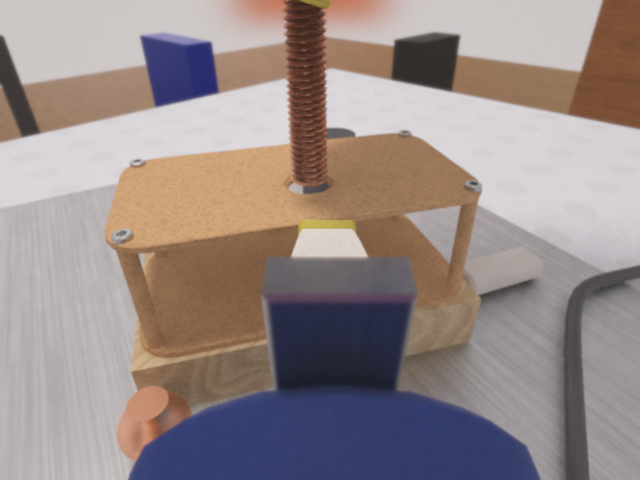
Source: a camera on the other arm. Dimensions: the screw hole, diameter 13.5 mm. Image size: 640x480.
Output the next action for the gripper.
It's lined up and straight, so guide it straight in.
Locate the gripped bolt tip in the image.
[309, 178]
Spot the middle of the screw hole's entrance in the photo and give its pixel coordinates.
[308, 182]
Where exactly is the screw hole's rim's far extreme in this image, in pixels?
[308, 173]
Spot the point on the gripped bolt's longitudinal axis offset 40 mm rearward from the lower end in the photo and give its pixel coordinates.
[305, 44]
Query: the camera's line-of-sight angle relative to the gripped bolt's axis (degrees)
65.1 deg
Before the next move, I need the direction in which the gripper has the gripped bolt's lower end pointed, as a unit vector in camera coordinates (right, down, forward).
[0.01, 0.84, 0.55]
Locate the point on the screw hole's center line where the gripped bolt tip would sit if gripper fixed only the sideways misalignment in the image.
[308, 178]
